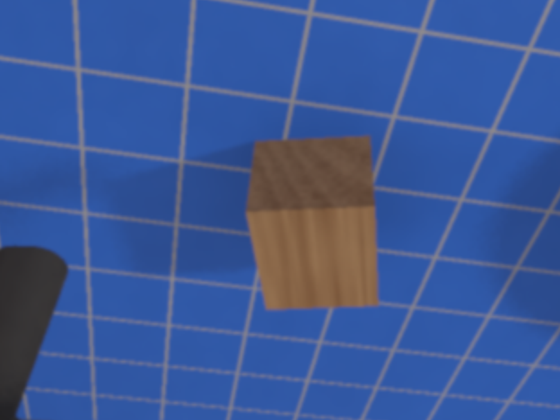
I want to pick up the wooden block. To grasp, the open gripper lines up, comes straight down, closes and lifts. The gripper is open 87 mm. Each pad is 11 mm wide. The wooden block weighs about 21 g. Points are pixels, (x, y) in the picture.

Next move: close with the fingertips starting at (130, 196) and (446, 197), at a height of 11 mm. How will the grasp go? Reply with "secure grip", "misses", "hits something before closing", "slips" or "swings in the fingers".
secure grip
